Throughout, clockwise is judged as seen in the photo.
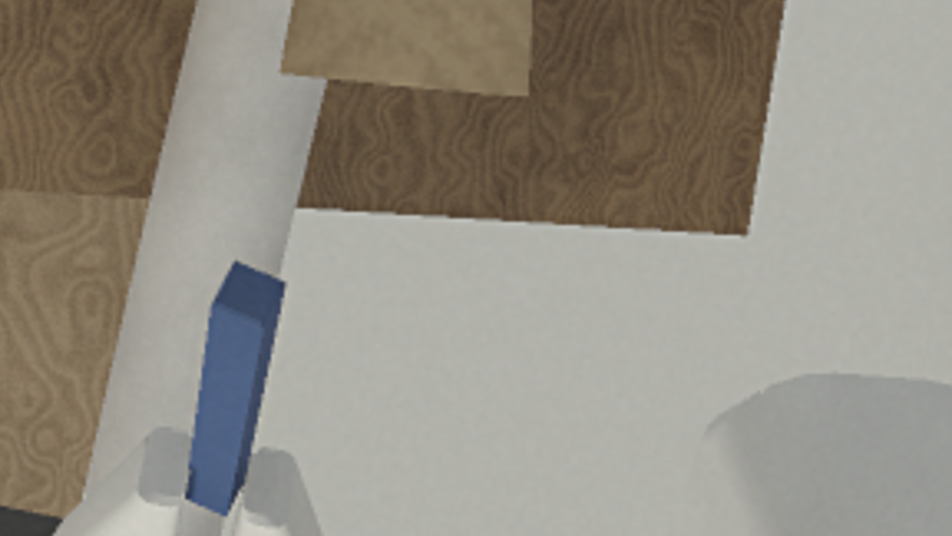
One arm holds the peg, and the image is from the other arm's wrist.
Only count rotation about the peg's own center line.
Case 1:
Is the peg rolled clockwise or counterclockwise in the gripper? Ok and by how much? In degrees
14° clockwise
